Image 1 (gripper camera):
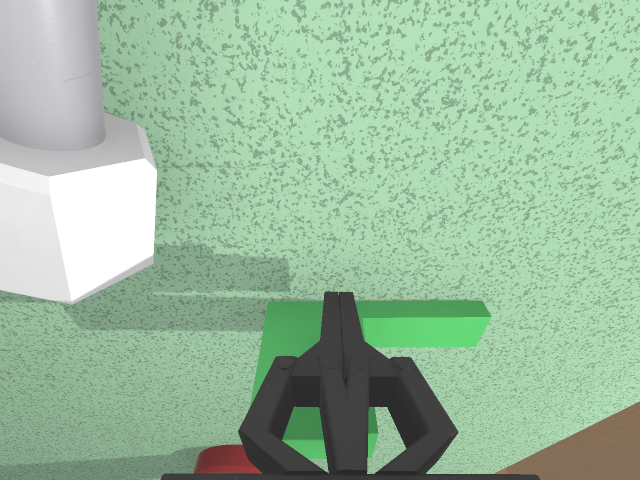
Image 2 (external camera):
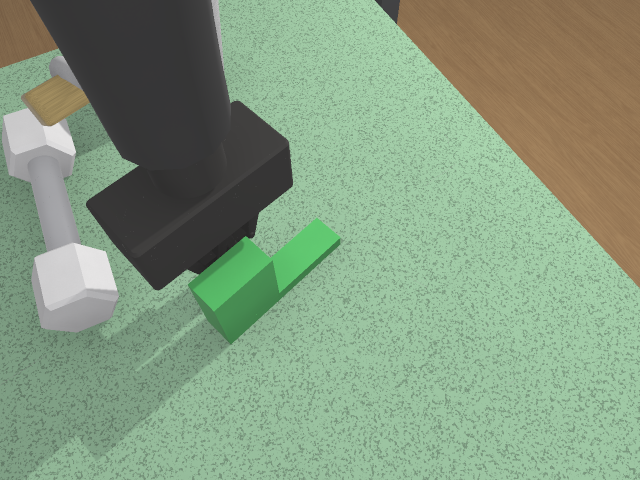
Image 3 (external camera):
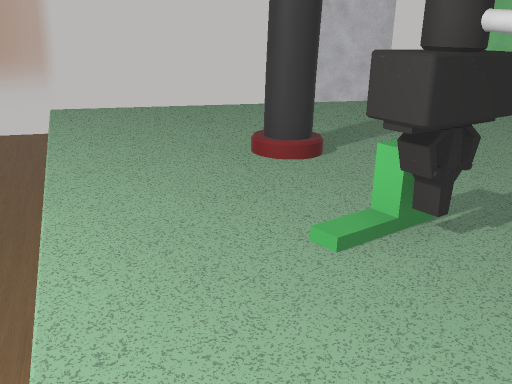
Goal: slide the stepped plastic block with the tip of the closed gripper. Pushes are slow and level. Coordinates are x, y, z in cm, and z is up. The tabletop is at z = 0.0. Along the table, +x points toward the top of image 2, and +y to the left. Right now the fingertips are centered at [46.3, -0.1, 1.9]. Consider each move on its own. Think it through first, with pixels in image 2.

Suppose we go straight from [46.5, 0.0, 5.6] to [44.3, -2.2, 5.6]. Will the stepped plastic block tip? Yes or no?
Center of mass: [250, 285]
Path: [214, 238] to [244, 266]
The push is 5.6 cm up, and the edge of the base is 1.3 cm past the center of mass.
Tipping takes table friction over about 0.2, and most tables have more.
Answer: Yes

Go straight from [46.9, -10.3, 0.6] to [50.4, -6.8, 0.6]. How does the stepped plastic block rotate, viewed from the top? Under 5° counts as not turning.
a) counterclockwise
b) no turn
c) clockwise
Center of mass: [250, 285]
Path: [359, 263] to [314, 226]
Looking along the push, its line passes 7.6 cm right of the center of mass.
Pushing on the right turns it counterclockwise.
Answer: a
